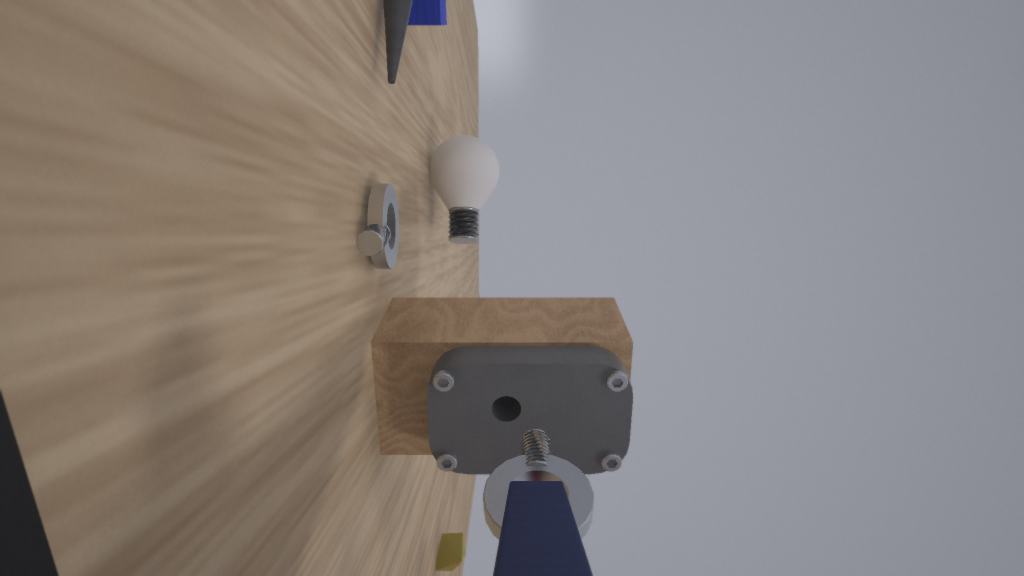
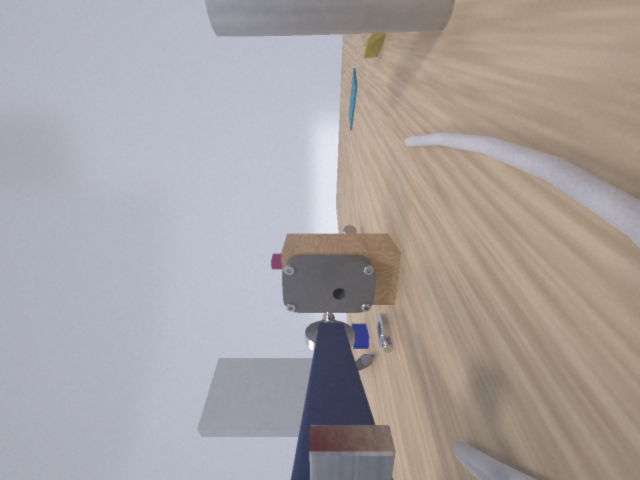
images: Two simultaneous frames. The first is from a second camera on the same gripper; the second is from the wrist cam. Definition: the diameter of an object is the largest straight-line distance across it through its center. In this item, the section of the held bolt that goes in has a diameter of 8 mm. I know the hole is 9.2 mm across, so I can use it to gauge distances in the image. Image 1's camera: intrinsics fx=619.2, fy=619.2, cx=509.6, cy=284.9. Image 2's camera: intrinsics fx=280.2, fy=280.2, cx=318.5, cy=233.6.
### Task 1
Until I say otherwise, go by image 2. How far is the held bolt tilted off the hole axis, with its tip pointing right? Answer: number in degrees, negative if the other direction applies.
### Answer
-1

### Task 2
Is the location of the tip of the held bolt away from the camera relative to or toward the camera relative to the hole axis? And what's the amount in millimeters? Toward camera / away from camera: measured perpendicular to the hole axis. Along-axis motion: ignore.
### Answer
away, 3 mm

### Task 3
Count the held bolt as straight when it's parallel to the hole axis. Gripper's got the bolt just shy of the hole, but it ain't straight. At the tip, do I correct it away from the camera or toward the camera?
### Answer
Toward

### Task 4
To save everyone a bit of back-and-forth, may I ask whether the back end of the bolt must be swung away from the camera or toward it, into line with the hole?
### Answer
Away

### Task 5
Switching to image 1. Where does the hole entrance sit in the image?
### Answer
(506, 409)

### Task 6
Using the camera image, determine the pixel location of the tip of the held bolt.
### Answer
(535, 438)

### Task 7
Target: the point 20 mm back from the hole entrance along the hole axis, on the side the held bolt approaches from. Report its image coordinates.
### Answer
(506, 447)

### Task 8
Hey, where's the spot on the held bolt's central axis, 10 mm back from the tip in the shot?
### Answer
(536, 466)

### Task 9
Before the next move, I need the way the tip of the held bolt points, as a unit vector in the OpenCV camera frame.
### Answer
[0.00, -0.50, 0.86]

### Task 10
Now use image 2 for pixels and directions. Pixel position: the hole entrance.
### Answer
(339, 293)

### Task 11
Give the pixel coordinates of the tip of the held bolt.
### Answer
(328, 317)

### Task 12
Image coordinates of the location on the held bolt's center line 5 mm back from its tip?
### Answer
(328, 321)

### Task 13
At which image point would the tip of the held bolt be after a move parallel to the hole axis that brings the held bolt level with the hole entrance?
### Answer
(327, 298)

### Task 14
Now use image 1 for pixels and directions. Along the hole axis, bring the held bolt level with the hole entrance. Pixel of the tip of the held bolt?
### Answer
(532, 399)

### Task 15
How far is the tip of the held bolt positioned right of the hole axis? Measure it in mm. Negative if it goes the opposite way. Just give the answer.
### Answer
+8

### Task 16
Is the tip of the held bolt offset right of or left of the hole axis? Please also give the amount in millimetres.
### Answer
right, 8 mm
